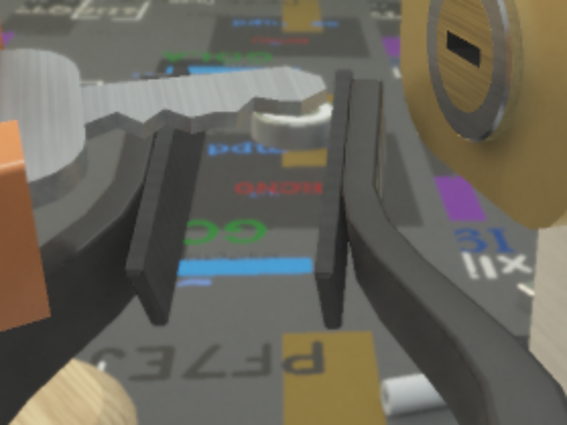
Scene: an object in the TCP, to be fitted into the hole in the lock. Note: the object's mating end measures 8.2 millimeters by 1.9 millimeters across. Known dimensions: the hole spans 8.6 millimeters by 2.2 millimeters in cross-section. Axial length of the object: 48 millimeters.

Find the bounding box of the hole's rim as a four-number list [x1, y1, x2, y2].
[446, 30, 481, 68]
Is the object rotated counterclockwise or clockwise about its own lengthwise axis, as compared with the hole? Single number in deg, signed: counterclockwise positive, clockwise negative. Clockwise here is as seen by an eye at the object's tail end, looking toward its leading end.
-12
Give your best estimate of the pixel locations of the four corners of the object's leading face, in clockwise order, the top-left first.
(320, 76), (326, 88), (326, 103), (320, 92)
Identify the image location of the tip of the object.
(323, 90)
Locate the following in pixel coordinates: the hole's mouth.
(463, 48)
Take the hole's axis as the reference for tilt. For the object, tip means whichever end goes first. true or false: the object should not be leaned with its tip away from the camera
false
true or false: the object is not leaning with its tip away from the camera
true
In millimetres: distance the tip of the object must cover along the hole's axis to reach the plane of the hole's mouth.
17 mm
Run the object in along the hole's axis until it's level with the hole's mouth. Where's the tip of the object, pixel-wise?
(471, 77)
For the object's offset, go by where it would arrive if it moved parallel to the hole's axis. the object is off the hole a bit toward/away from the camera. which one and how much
toward, 1 mm
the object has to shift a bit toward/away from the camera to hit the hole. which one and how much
away, 1 mm
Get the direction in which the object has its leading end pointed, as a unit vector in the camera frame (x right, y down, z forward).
[0.94, -0.09, 0.33]
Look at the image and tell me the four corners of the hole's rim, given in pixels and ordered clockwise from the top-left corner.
(447, 30), (481, 48), (480, 68), (446, 48)
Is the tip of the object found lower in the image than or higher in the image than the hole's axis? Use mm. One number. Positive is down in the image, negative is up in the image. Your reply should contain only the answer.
3
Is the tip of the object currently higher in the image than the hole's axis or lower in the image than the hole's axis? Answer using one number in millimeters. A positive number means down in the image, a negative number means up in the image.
3
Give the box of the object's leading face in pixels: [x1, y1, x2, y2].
[320, 76, 326, 103]
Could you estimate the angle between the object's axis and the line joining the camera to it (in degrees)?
77°
